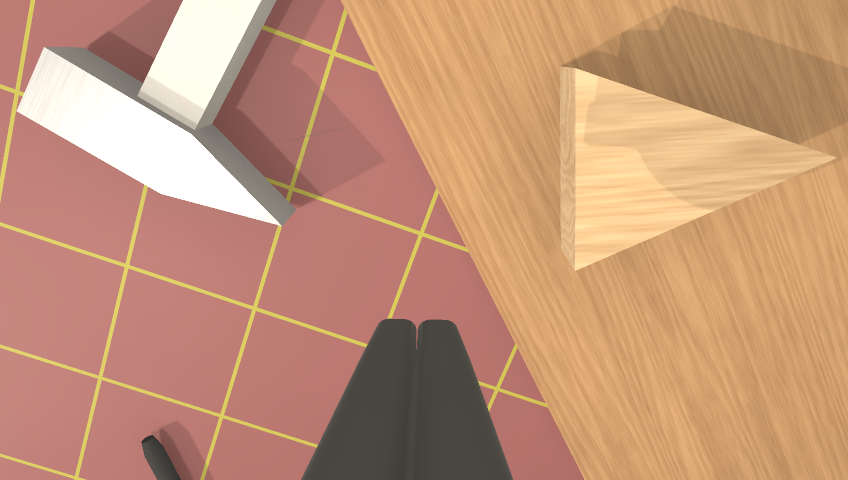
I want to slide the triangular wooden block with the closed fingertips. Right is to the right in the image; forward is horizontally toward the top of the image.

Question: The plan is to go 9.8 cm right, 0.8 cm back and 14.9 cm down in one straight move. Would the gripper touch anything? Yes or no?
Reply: Yes
